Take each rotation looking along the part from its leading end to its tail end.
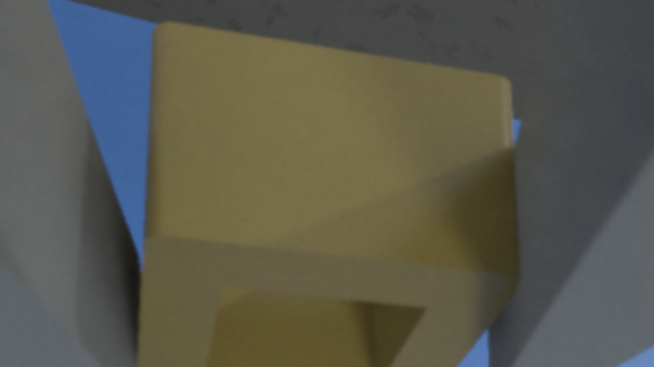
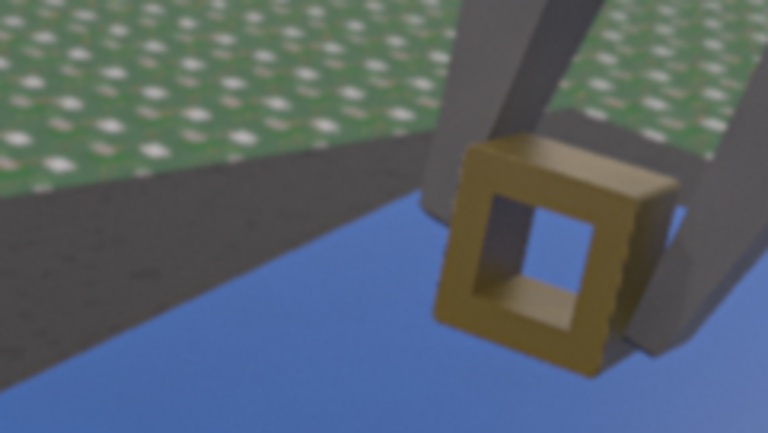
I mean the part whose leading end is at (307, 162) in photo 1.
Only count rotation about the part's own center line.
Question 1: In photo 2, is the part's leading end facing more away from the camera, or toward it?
toward

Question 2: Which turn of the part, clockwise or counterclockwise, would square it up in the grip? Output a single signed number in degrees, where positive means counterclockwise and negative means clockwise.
-13

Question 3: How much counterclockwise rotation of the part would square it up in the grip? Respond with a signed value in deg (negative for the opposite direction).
-13
